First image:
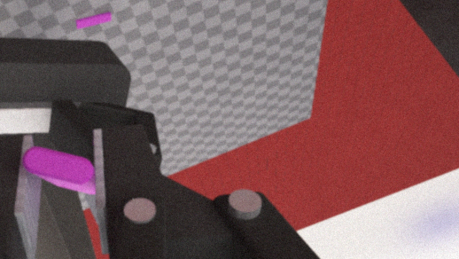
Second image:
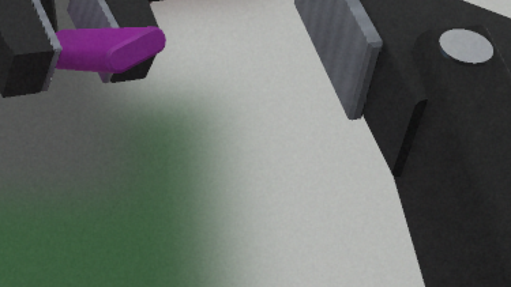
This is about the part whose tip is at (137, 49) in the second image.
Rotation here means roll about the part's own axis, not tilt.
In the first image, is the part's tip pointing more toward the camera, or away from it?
Away
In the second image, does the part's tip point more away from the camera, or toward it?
Toward
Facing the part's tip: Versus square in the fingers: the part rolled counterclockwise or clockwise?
Counterclockwise
